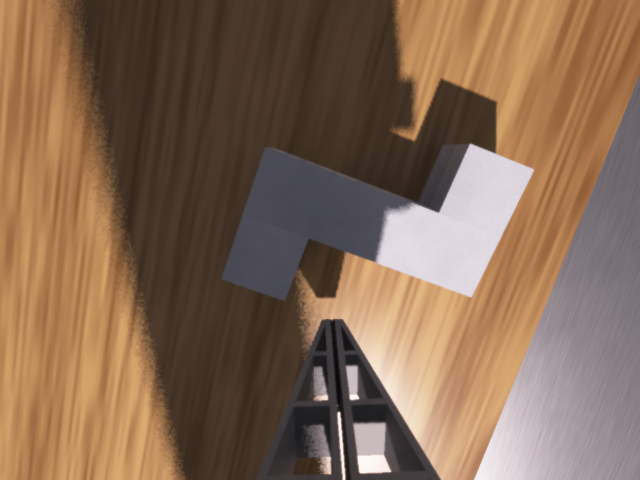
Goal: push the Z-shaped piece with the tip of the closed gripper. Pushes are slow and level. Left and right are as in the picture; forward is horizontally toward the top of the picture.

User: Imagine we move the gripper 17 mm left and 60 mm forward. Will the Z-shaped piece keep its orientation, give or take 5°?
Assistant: No
